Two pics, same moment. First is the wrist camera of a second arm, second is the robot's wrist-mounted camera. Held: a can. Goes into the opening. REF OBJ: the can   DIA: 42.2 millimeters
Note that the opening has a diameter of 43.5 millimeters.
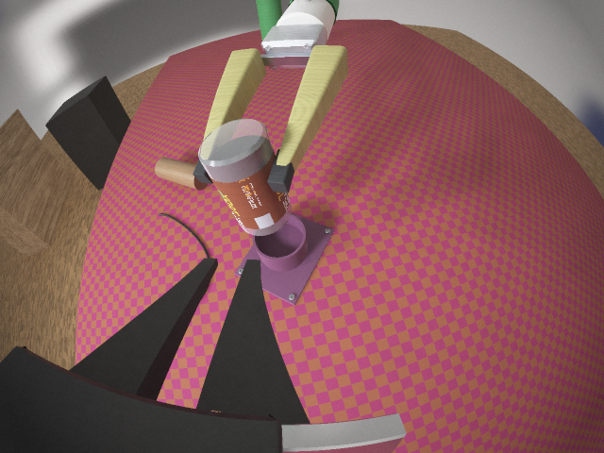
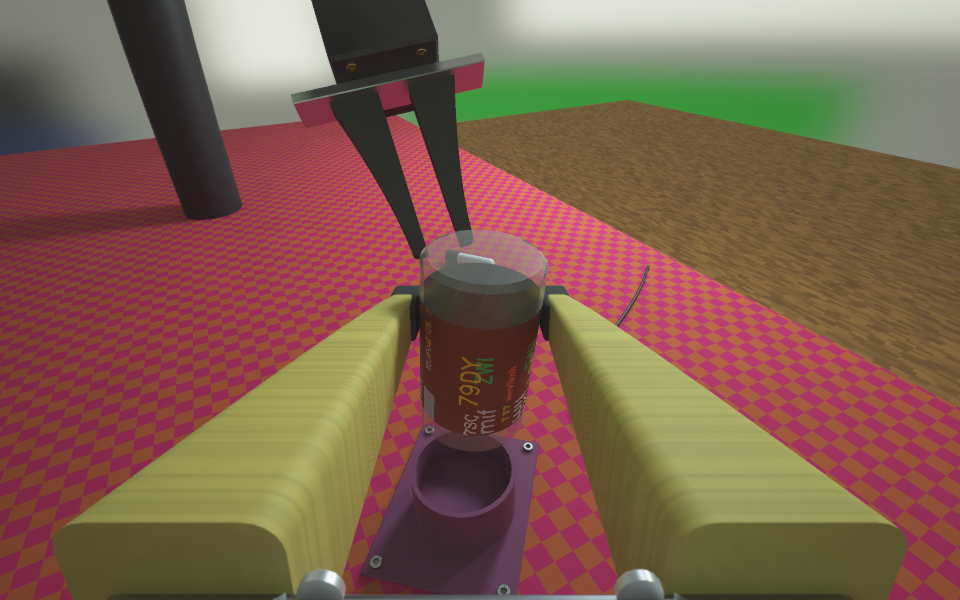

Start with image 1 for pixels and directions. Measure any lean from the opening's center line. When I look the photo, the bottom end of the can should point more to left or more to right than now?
left

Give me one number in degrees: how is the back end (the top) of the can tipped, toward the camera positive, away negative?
-3°

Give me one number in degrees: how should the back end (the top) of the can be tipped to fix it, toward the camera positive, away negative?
+3°

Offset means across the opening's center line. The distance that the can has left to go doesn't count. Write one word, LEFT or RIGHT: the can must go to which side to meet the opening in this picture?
RIGHT

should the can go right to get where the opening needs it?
yes
